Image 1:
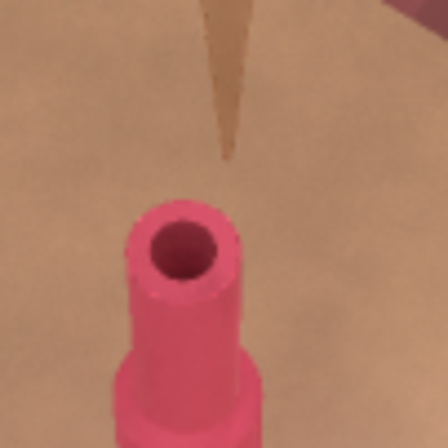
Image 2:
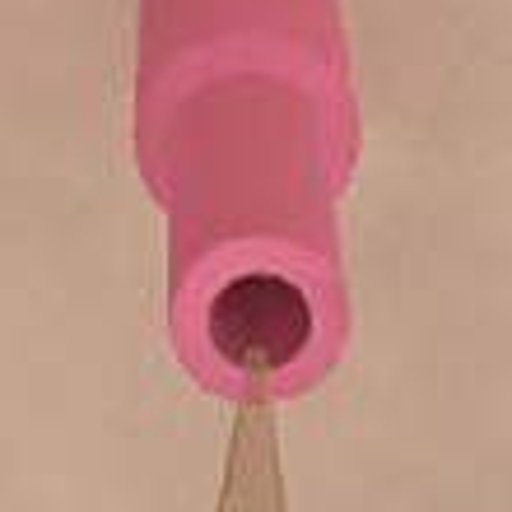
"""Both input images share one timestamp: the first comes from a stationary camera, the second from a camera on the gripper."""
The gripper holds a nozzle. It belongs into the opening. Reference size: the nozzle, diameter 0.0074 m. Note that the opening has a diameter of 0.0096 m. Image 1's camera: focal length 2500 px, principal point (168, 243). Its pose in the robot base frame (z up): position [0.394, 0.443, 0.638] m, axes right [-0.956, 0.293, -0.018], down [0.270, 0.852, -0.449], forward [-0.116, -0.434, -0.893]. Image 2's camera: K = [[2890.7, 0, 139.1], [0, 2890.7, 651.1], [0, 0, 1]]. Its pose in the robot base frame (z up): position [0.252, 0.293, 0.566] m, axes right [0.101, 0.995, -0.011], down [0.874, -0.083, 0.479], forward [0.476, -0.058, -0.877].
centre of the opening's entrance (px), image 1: (183, 250)
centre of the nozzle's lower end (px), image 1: (227, 156)
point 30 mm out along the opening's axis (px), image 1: (180, 147)
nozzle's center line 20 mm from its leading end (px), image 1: (227, 75)
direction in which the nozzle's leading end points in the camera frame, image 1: [0.02, 0.48, 0.88]
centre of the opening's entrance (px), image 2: (259, 322)
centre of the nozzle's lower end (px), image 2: (255, 355)
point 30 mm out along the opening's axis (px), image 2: (268, 462)
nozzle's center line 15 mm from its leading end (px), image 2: (253, 431)
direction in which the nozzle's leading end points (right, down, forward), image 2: [0.04, -0.48, 0.88]
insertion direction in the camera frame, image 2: [0.01, -0.48, 0.88]
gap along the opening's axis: 23.3 mm
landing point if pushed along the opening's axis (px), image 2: (249, 254)
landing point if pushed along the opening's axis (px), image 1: (227, 235)

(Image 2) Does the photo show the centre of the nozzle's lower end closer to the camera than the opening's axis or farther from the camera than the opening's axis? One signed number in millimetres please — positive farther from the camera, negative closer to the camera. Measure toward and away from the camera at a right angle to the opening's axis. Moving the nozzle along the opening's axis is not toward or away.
-6.6

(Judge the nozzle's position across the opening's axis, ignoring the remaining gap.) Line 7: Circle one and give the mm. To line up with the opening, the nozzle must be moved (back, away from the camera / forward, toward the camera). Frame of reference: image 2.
Back, away from the camera, 6.6 mm

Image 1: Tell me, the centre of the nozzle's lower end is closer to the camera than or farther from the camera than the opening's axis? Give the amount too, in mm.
2.3 mm farther

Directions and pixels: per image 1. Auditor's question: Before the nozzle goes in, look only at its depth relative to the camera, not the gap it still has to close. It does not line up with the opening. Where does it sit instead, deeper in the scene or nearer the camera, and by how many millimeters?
Deeper in the scene, 2.3 mm
